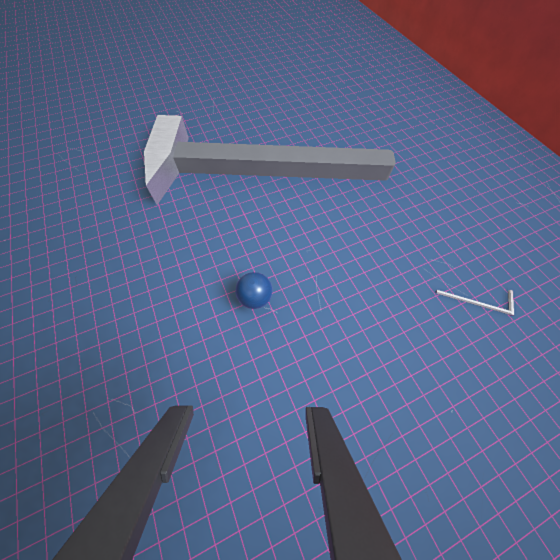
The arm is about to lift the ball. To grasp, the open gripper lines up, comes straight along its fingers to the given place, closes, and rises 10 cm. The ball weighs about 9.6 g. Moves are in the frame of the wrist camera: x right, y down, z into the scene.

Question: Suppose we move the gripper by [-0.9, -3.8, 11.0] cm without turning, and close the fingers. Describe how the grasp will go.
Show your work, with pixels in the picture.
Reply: Open fingertips: [226, 297] and [282, 298]
Their height above the table: 2.3 cm
Way in: clear.
The fingers overlap it by 0.4 cm from their tips.
They meet a corner or a slope.
That's too steep for friction to hold.
Answer: It slips out as the fingers close.

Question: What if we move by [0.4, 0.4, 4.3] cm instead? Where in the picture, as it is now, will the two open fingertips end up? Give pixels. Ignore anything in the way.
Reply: [225, 379] and [305, 380]

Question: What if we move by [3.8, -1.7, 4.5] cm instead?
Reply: [285, 341] and [364, 342]

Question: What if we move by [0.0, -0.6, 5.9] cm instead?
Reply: [224, 354] and [296, 354]

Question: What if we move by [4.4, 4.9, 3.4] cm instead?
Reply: [296, 469] and [381, 470]

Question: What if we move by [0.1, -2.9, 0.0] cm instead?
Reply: [194, 338] and [306, 339]

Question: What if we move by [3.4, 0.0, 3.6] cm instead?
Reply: [277, 377] and [361, 378]

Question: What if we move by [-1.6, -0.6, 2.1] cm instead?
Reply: [174, 375] and [268, 376]
